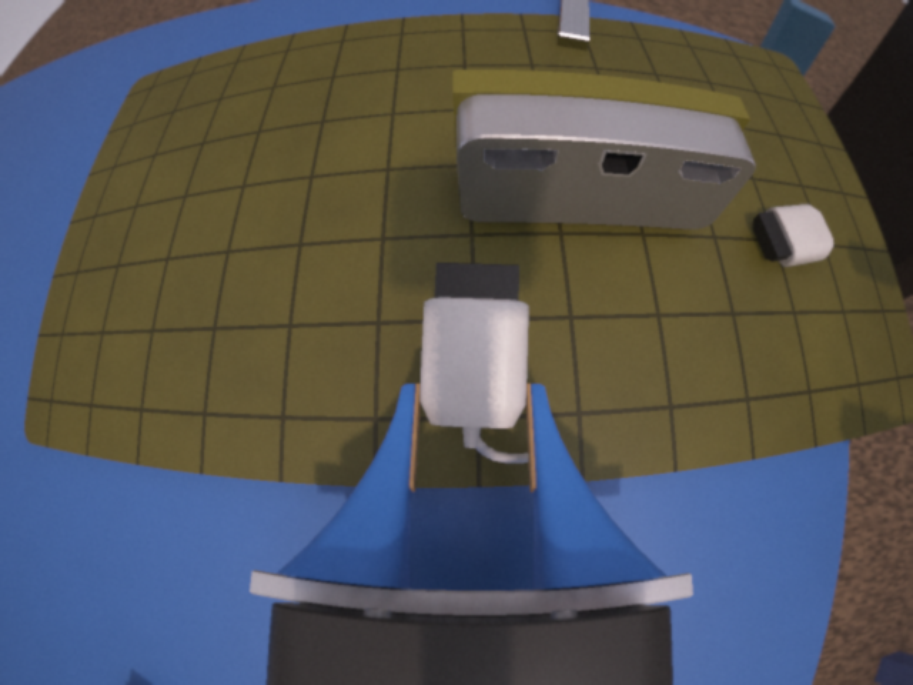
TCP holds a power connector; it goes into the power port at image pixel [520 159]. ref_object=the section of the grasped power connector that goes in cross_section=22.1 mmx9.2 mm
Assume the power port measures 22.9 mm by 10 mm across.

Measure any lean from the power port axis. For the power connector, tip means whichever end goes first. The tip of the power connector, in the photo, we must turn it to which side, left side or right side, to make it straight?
left
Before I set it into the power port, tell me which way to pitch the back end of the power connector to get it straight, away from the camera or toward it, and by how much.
Toward the camera by 12°
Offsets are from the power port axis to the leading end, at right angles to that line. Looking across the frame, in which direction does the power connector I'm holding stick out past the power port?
To the left.
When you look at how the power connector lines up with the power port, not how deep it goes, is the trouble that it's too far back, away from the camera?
No
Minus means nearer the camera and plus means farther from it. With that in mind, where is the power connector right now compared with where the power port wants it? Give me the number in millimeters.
-2.1 mm
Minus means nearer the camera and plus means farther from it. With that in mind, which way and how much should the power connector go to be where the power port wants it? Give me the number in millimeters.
+2.1 mm
